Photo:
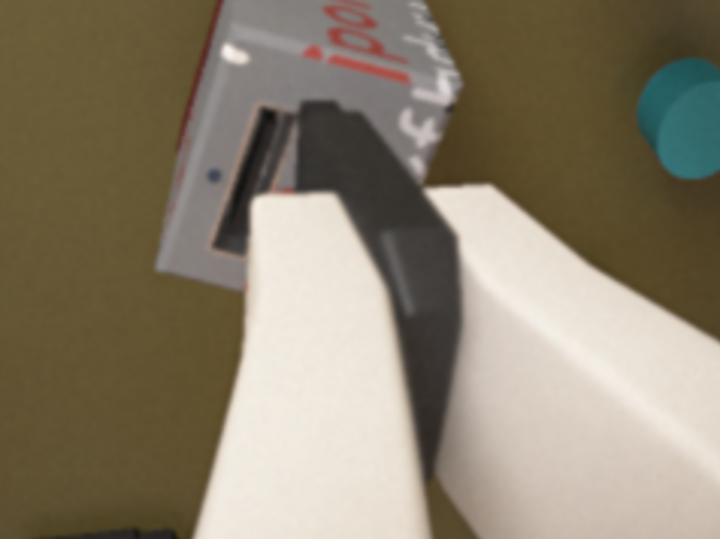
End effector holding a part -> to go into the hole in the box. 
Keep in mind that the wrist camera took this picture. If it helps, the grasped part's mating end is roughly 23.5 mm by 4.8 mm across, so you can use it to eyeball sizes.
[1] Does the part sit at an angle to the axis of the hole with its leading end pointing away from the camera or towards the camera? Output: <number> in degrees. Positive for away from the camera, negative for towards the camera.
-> 7
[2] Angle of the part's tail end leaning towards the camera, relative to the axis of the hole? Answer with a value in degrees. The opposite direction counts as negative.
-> 7
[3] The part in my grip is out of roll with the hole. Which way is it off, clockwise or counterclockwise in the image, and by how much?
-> Counterclockwise, by 14°.
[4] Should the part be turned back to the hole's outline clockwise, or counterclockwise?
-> clockwise
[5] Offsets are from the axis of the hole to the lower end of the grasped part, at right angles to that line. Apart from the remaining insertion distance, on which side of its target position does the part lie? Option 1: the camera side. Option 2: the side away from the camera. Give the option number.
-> 1
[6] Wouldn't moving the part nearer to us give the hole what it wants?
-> No
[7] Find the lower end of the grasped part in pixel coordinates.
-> (312, 186)
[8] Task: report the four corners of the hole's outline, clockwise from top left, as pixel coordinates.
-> (259, 104), (297, 114), (245, 257), (210, 248)
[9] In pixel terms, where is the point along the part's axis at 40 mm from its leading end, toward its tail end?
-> (394, 354)
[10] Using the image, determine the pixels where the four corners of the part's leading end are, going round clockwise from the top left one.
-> (298, 100), (335, 99), (323, 266), (288, 267)
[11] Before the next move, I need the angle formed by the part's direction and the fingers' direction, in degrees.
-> 0°
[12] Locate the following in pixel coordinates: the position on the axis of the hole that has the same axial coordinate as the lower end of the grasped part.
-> (251, 209)
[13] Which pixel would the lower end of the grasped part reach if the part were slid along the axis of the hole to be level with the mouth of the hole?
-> (310, 162)
